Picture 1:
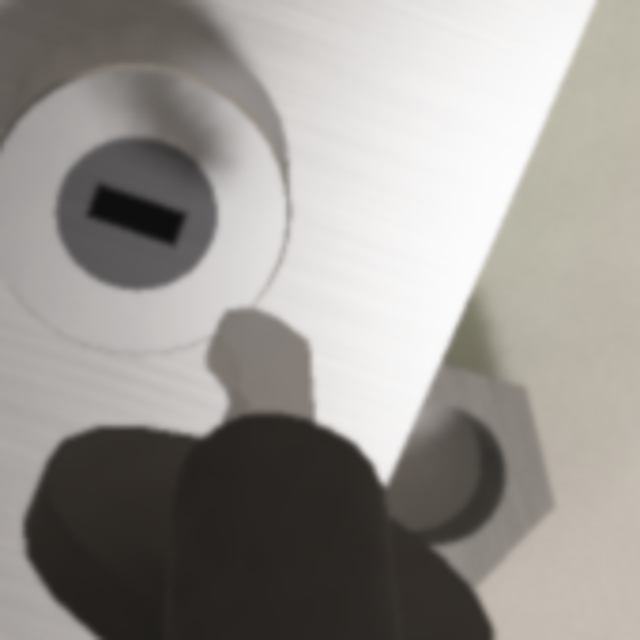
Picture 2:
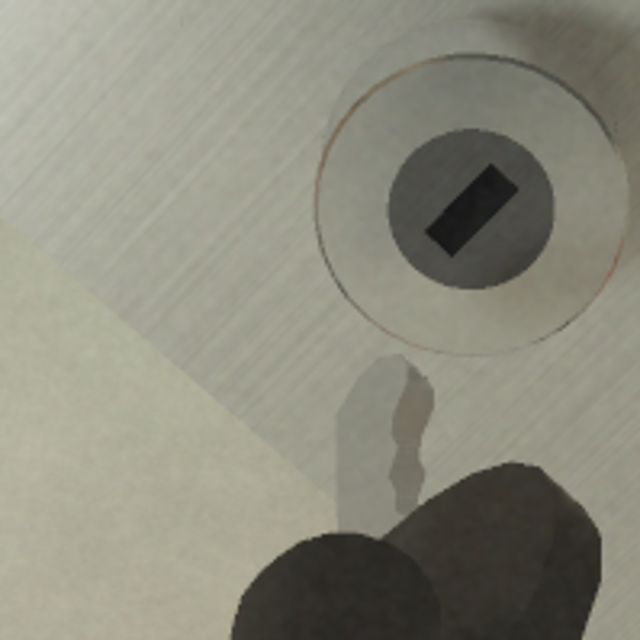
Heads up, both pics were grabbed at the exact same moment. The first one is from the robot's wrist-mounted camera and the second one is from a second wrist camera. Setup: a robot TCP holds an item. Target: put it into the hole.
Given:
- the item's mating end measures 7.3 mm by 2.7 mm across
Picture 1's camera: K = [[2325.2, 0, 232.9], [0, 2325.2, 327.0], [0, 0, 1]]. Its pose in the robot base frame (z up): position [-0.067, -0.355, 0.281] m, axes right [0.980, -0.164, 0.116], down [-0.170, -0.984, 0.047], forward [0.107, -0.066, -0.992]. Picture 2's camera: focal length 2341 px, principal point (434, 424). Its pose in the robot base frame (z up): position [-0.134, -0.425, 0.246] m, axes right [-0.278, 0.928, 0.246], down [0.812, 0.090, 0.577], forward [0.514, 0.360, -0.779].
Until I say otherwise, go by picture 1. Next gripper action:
Tilt the item's rear end 3 degrees to the far side, pivoting on its tip. Shift the item 9.9 mm left and 2.4 mm to the near side. Then guide it straight in.
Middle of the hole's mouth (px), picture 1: (136, 214)
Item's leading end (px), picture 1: (258, 327)
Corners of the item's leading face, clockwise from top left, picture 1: (251, 306), (278, 316), (264, 347), (237, 337)
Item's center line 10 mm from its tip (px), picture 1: (258, 372)
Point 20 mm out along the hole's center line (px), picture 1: (125, 305)
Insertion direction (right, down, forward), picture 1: [0.00, -0.38, 0.93]
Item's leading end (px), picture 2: (382, 378)
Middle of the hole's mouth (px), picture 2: (471, 210)
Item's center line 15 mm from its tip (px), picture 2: (387, 461)
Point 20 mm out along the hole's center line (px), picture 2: (472, 292)
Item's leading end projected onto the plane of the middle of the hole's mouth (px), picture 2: (388, 303)
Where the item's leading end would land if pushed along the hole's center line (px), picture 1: (256, 249)

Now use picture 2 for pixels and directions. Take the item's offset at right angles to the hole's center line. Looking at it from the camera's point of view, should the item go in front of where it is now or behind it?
front

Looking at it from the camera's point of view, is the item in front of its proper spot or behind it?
behind

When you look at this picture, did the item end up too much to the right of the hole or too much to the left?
left

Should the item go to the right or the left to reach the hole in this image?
The right
